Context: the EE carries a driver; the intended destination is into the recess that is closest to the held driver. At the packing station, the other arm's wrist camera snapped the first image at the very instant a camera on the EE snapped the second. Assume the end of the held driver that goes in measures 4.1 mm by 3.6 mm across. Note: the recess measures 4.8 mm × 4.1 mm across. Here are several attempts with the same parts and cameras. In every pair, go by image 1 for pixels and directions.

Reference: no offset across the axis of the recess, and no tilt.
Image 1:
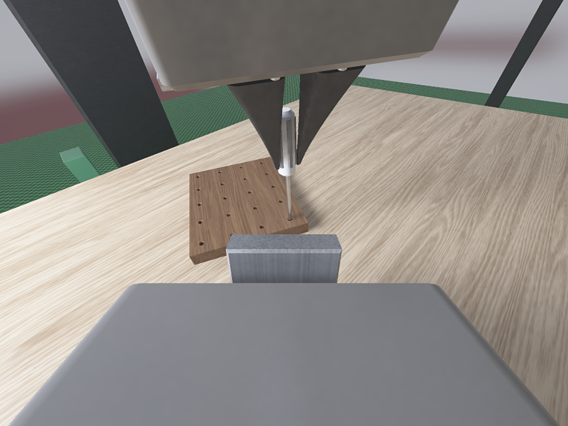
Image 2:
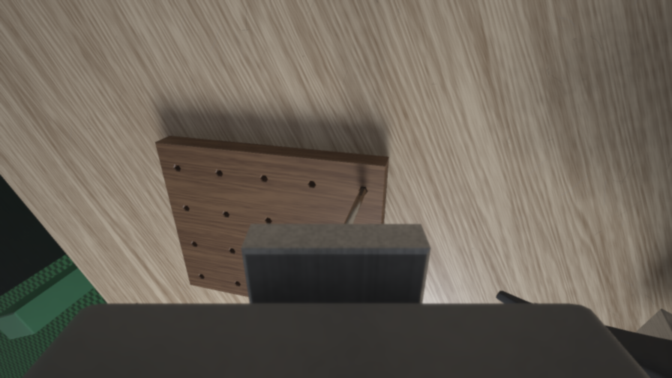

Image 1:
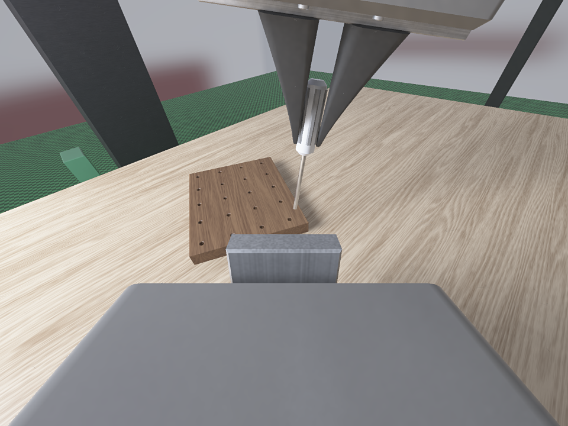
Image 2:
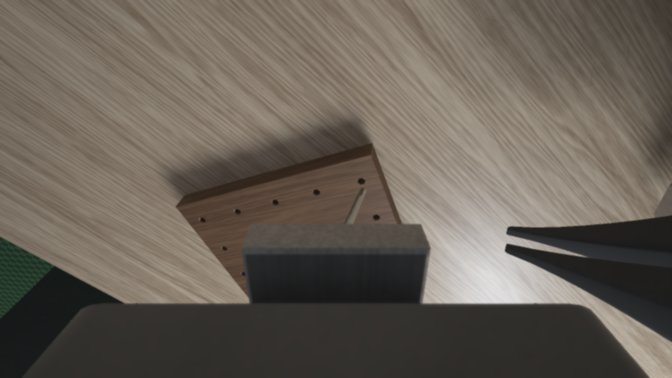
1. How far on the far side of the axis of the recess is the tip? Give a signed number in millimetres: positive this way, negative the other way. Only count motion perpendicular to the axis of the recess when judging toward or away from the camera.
-3
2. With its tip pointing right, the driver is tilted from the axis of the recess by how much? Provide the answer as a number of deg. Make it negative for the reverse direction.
-10
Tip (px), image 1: [294, 208]

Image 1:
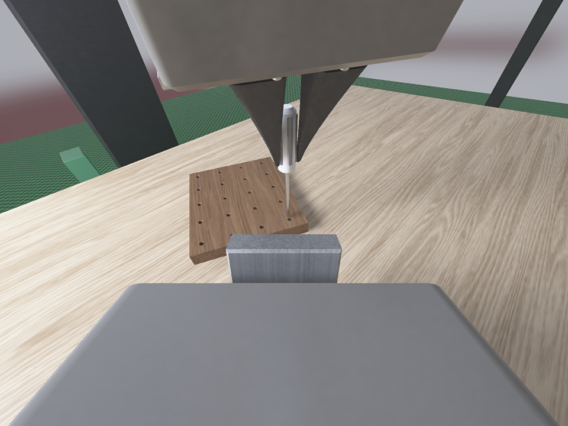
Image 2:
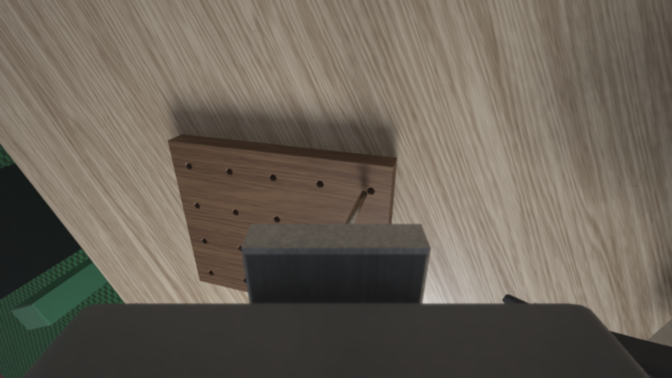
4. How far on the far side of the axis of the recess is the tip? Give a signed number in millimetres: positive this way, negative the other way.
3
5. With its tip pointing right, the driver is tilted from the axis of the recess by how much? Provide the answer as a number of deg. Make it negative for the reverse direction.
-2
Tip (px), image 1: [287, 215]
